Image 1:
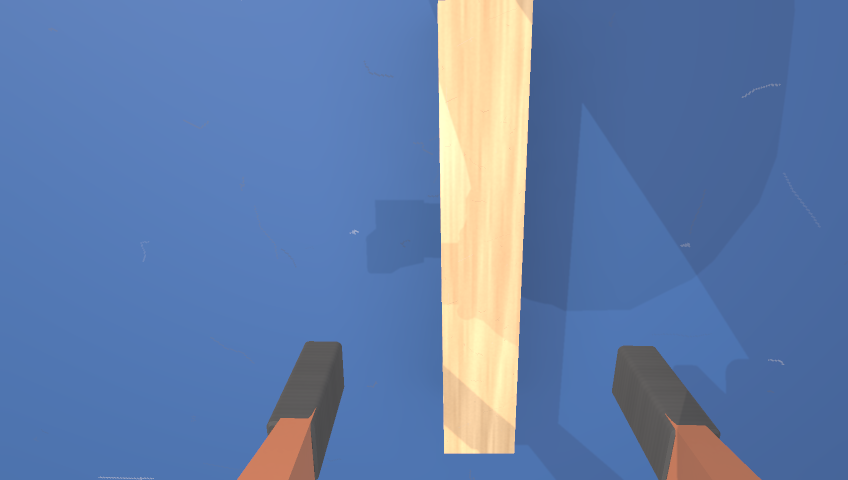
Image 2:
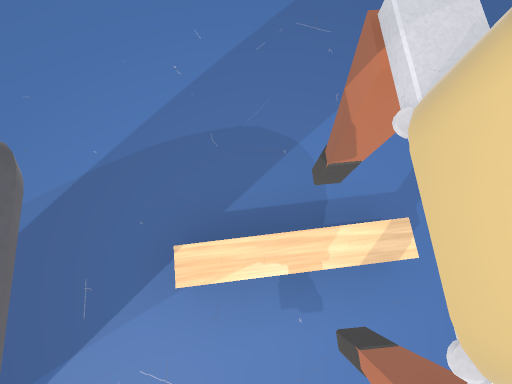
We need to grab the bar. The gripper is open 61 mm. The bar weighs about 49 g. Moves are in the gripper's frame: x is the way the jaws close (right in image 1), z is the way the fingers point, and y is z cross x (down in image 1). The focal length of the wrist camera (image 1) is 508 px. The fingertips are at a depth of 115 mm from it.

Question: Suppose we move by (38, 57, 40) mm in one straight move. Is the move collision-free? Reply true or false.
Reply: false

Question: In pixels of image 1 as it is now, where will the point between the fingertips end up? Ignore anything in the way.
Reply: (575, 448)

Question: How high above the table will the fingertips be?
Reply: 18 mm
